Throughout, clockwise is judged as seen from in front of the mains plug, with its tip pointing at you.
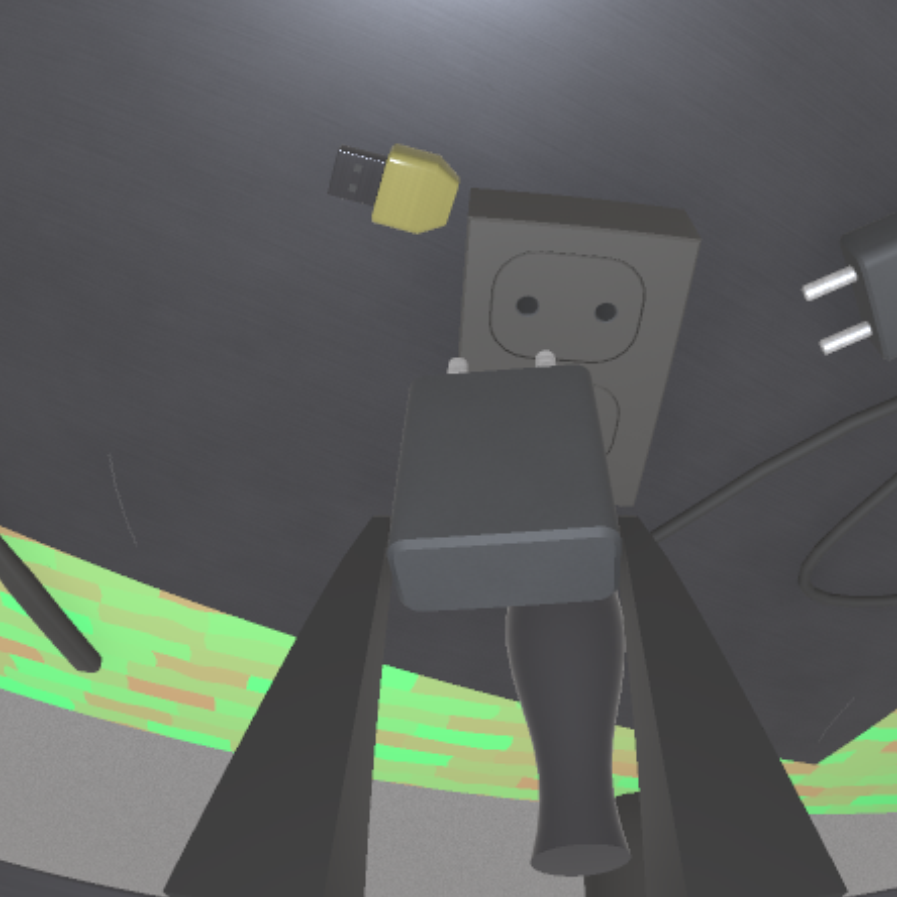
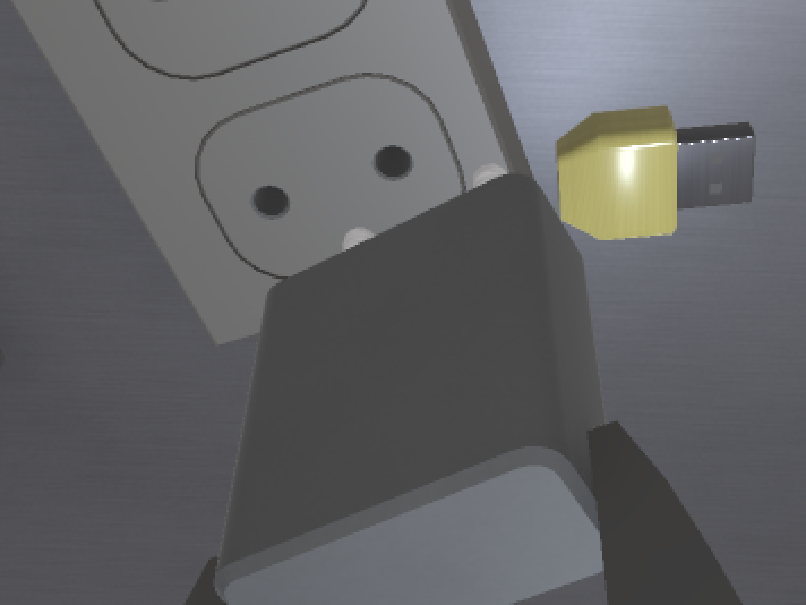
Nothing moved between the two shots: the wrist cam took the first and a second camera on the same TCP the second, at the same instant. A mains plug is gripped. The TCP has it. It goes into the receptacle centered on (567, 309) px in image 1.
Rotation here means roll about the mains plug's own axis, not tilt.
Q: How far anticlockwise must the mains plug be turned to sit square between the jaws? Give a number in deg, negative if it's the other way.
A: 4.7
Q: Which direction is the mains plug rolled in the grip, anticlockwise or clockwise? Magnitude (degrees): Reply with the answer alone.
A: clockwise, 4.7°
